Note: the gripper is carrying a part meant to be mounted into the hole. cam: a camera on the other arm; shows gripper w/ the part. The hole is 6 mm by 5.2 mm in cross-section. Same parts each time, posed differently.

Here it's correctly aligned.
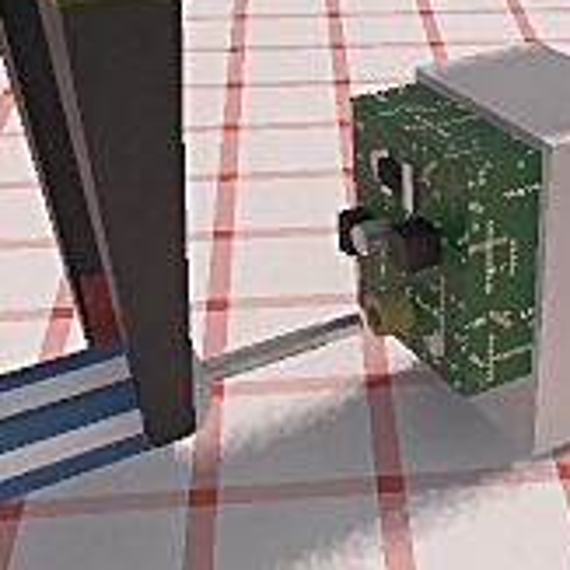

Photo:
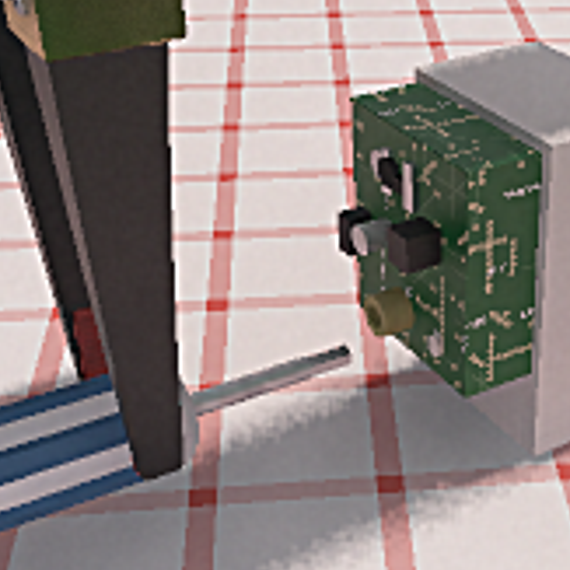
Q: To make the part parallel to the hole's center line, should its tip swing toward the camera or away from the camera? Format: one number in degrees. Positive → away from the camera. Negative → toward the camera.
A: 0
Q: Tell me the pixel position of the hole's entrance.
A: (374, 317)
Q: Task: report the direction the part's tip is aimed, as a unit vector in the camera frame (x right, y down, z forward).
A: [0.83, -0.31, 0.47]
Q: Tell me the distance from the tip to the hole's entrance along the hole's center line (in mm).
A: 7.3 mm

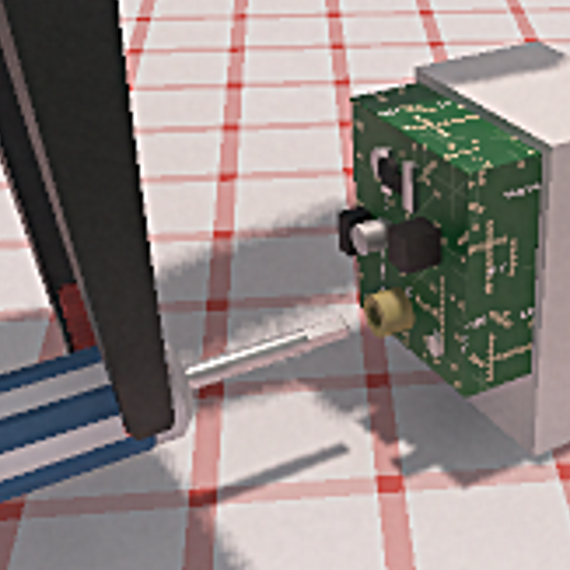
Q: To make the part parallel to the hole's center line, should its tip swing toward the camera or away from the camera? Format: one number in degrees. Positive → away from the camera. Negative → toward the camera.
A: 0
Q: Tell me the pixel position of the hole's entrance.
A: (374, 317)
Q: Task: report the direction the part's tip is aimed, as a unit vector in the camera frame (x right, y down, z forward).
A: [0.82, -0.32, 0.47]
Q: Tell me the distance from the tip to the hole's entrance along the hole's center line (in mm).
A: 8.0 mm

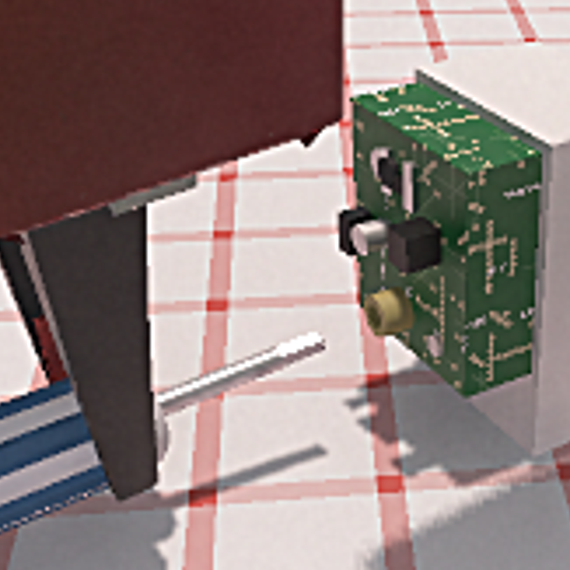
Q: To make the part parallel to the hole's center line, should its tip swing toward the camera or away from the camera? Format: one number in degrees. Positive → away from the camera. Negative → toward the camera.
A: 4
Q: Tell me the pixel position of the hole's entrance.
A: (374, 317)
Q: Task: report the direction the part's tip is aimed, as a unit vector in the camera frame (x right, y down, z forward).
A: [0.84, -0.38, 0.40]
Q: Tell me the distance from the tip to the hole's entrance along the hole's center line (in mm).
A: 13.0 mm

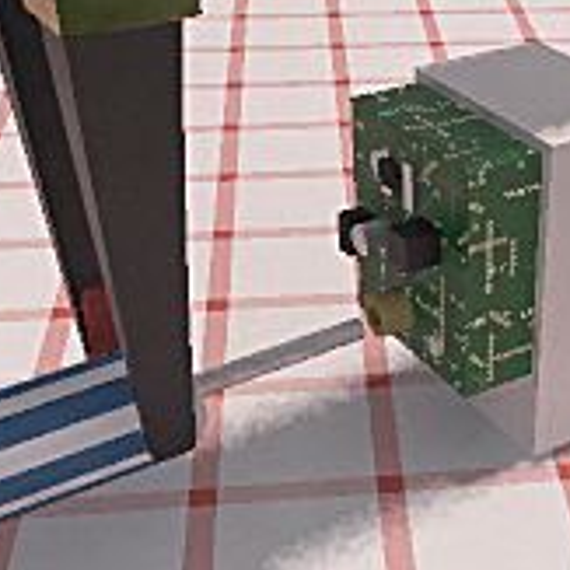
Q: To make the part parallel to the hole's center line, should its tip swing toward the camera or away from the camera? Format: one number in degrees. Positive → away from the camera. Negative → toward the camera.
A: 7
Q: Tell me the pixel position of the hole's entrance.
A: (374, 317)
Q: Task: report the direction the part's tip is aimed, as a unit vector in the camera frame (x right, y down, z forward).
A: [0.87, -0.34, 0.36]
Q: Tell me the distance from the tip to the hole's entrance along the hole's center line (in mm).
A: 4.6 mm

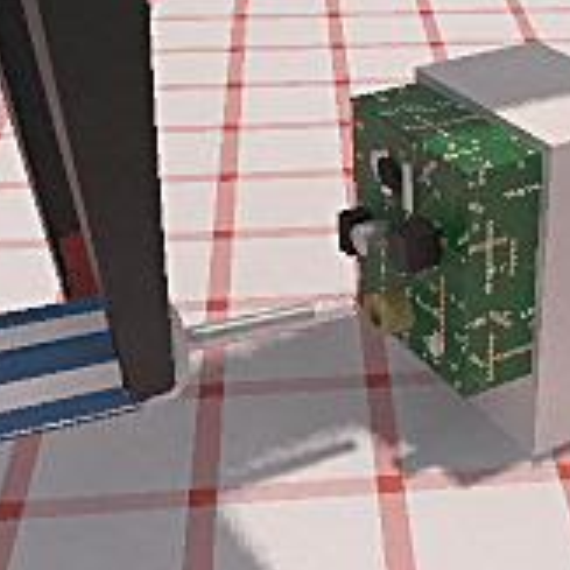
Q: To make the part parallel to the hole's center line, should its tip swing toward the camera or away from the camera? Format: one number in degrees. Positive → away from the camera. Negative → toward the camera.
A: 3
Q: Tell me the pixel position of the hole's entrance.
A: (374, 317)
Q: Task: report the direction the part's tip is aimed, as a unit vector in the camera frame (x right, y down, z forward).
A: [0.87, -0.23, 0.44]
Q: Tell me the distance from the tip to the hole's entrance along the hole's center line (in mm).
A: 5.6 mm

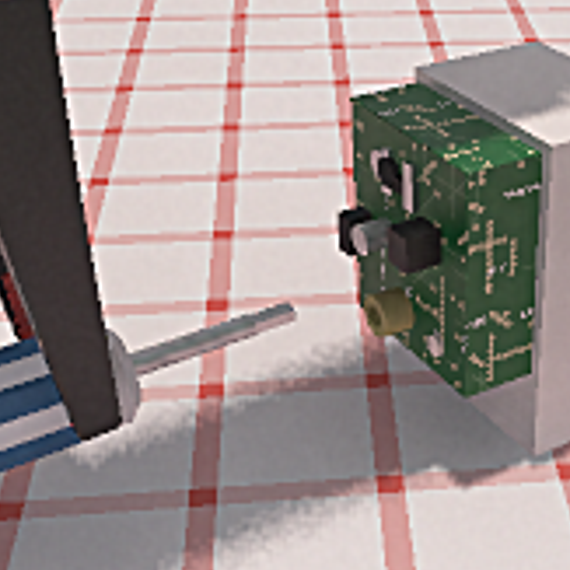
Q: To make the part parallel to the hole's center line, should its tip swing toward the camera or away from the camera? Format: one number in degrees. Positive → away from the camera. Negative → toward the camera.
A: 0
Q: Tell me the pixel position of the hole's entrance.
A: (374, 317)
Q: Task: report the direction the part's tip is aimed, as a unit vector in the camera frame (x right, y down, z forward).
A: [0.81, -0.34, 0.47]
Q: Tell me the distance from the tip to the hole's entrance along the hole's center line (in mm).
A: 15.2 mm

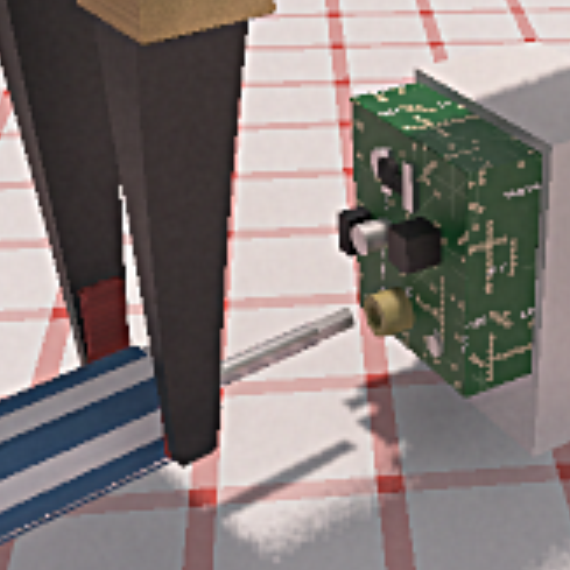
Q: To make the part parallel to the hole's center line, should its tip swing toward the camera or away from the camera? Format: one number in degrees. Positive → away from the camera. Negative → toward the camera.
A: -8
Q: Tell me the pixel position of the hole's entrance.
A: (374, 317)
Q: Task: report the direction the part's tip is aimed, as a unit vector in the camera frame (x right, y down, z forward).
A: [0.72, -0.39, 0.58]
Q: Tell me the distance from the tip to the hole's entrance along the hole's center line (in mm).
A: 6.3 mm
